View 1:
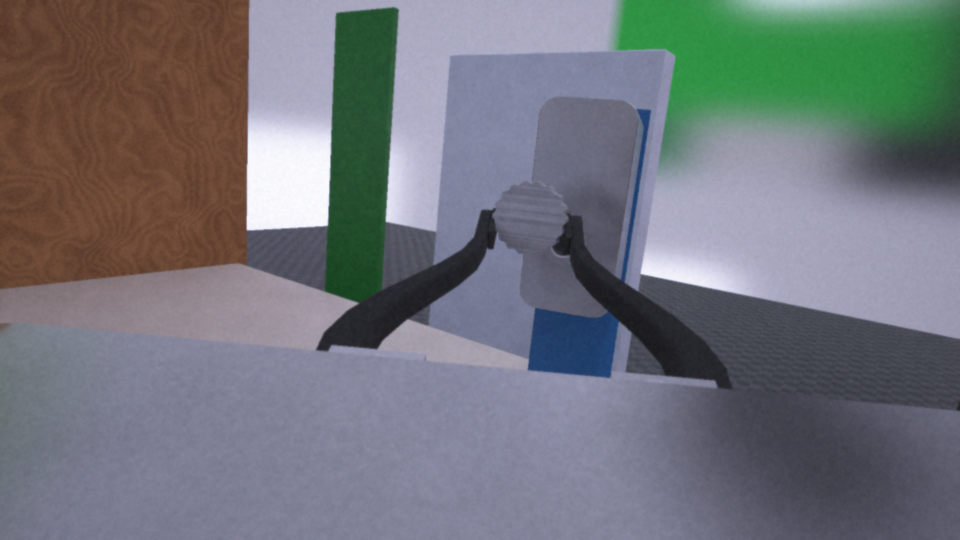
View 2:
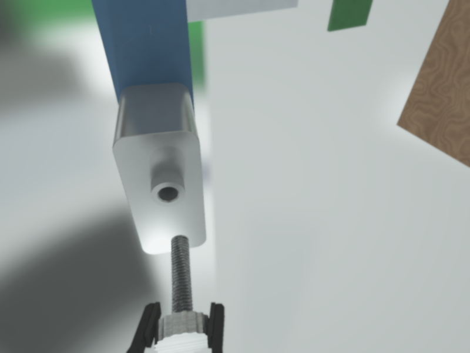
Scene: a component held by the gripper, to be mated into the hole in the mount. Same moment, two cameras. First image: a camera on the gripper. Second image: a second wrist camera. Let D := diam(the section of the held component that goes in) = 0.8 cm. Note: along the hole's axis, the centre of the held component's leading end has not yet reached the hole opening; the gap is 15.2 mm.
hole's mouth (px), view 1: [563, 244]
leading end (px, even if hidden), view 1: [552, 210]
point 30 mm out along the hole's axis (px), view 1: [546, 256]
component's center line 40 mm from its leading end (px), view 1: [530, 217]
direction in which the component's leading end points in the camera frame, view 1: [0.27, -0.15, 0.95]
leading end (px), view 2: [179, 239]
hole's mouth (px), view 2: [168, 194]
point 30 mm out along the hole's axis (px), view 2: [172, 251]
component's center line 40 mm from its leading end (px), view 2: [183, 337]
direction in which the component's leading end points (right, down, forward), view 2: [-0.16, -0.67, 0.72]
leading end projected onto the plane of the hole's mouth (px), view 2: [177, 213]
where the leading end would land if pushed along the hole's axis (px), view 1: [560, 207]

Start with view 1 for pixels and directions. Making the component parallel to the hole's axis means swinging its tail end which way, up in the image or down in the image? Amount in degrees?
down, 1°

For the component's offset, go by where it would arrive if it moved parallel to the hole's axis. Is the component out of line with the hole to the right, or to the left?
left

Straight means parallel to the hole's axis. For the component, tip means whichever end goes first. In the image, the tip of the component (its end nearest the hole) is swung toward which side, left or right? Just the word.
left

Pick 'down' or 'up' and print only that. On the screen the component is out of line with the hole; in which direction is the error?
up

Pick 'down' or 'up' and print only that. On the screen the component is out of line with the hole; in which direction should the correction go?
down
